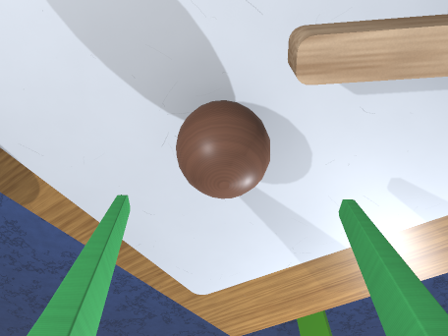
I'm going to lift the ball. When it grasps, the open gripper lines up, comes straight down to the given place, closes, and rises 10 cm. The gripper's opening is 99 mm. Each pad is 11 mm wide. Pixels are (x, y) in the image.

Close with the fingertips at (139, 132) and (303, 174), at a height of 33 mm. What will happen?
It's held firmly, and lifts cleanly.
